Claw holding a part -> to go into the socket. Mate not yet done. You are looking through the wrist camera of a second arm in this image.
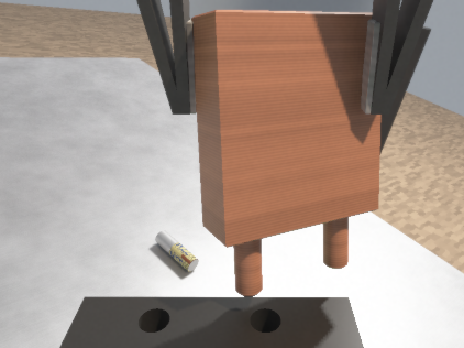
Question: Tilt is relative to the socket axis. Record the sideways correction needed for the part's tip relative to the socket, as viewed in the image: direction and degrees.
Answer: Left, 2.1°
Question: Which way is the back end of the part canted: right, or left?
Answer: It's canted left.
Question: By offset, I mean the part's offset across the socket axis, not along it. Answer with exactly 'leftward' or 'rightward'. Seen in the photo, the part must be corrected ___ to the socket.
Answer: leftward
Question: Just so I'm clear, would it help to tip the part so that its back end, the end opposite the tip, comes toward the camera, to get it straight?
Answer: Yes
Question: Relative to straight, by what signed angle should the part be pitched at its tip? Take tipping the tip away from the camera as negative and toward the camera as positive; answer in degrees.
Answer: -11.4°
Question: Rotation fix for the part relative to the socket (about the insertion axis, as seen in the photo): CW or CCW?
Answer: CW
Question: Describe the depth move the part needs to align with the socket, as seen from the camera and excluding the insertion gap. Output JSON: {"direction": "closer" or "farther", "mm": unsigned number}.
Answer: {"direction": "closer", "mm": 9.4}
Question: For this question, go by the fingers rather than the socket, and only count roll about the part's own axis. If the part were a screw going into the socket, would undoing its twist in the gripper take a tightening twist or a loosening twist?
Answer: It would take a tightening twist of 27.1 degrees.
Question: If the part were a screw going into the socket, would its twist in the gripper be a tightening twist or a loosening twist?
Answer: It would be a loosening twist of 27.1 degrees.
